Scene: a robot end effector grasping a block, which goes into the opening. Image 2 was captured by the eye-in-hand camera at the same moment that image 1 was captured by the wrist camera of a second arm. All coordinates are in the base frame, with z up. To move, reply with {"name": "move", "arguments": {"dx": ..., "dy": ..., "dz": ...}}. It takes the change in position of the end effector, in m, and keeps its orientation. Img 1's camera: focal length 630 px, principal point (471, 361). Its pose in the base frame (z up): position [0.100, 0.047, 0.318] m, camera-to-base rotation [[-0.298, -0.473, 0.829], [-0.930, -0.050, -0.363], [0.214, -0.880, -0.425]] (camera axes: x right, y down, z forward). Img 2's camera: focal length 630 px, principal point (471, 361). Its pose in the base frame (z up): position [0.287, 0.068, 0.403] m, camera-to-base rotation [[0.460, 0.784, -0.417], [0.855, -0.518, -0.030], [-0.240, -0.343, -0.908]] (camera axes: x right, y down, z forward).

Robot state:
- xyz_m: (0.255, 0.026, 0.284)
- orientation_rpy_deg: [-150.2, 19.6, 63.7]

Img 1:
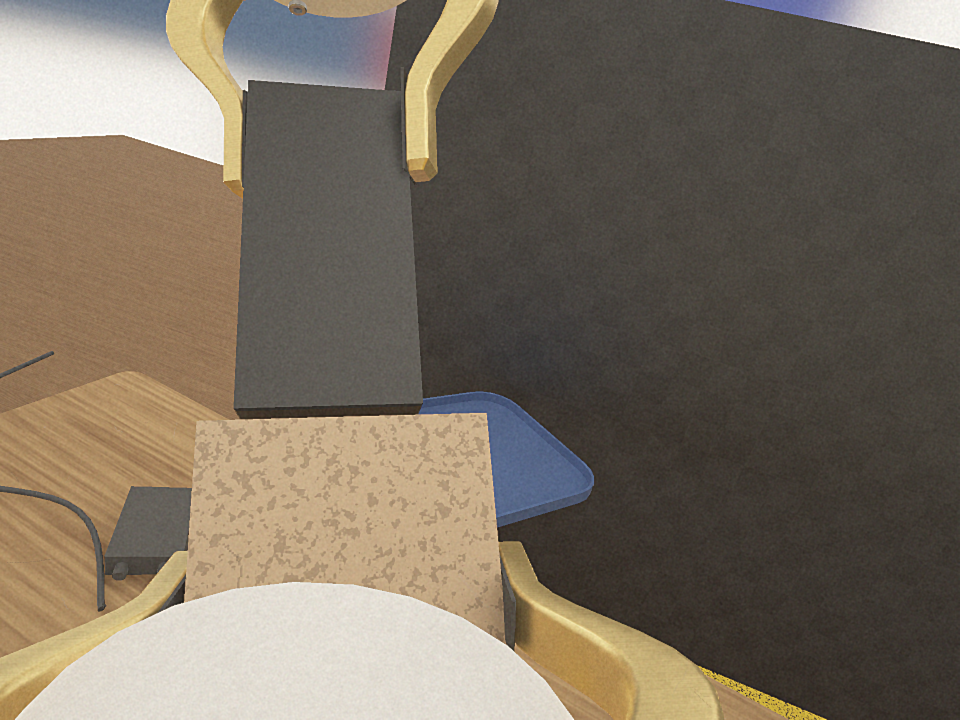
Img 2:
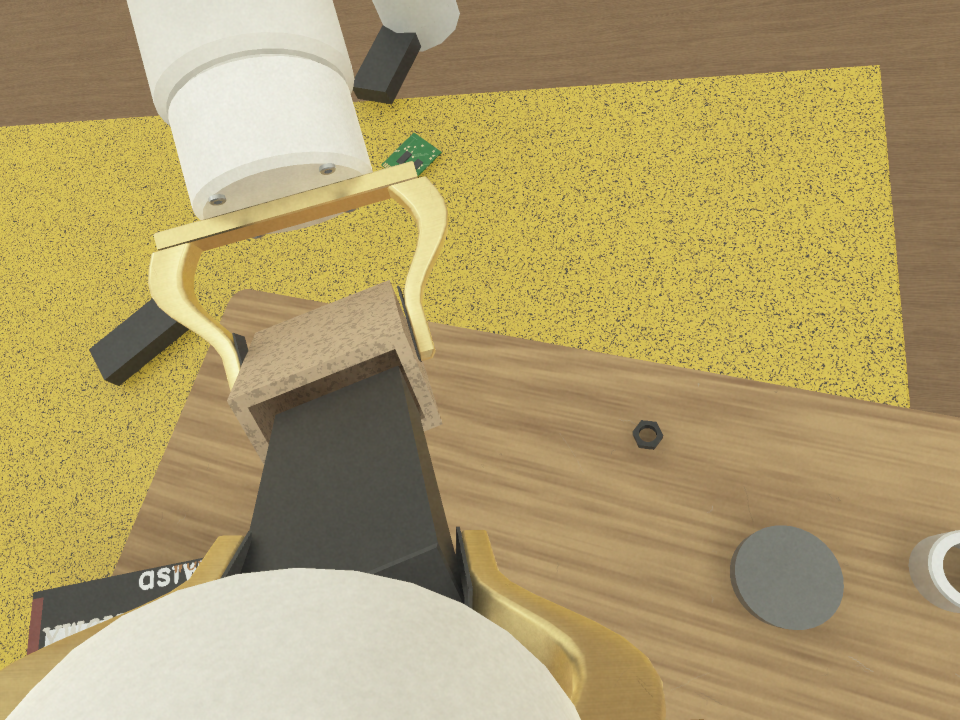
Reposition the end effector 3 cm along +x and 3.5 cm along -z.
{"name": "move", "arguments": {"dx": 0.030, "dy": 0.000, "dz": -0.035}}
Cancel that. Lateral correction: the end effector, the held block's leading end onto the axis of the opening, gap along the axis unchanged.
{"name": "move", "arguments": {"dx": 0.000, "dy": -0.003, "dz": 0.000}}
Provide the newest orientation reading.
[-150.2, 19.6, 63.7]
